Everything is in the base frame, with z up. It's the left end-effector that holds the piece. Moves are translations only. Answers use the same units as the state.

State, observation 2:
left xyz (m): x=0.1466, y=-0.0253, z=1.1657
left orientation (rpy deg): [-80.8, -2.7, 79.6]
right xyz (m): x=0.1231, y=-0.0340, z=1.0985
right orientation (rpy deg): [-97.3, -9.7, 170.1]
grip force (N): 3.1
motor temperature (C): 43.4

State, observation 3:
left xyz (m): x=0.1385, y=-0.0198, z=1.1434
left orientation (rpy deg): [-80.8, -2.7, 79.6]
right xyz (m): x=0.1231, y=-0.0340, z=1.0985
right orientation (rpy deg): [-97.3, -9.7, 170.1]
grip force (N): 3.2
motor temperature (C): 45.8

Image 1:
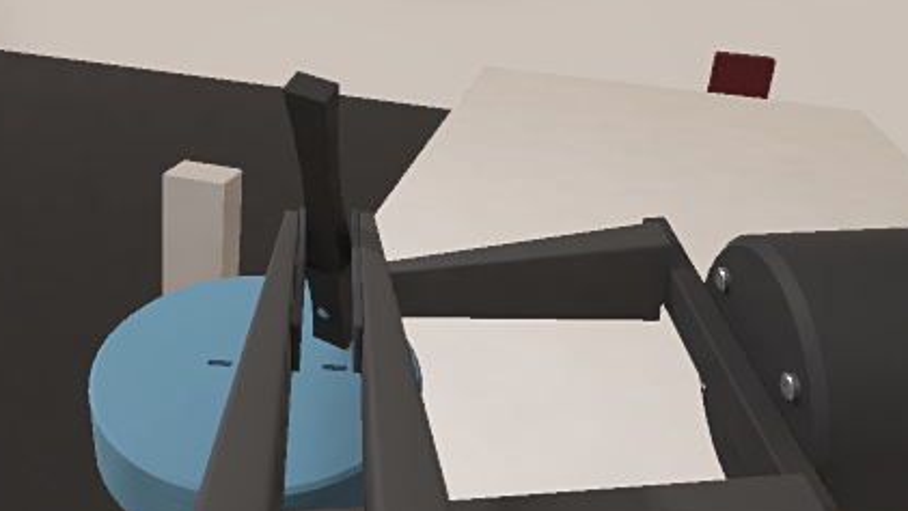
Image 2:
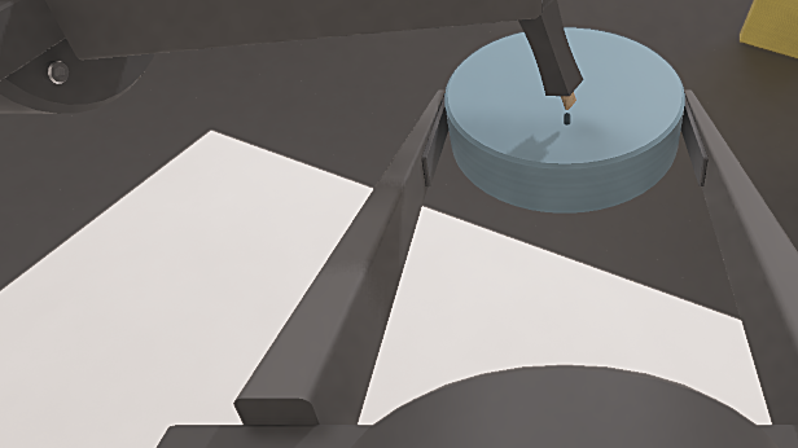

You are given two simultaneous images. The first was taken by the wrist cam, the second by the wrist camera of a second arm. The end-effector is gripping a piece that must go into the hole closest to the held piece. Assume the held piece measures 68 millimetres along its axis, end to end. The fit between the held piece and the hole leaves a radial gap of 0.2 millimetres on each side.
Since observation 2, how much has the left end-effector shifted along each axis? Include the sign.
x=-0.0081, y=0.0055, z=-0.0223
